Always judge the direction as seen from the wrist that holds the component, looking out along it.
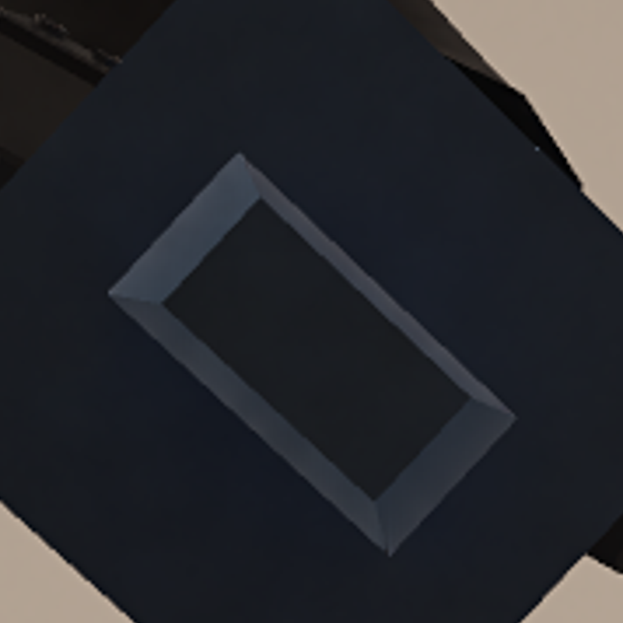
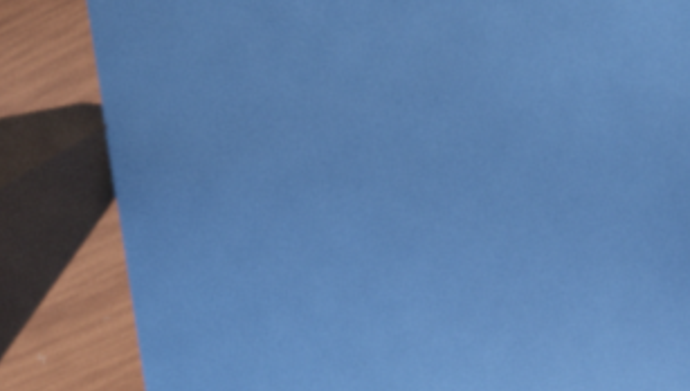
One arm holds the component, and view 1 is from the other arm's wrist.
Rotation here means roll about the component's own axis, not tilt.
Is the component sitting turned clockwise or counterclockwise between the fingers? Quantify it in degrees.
14 degrees counterclockwise
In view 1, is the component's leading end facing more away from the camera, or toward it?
toward
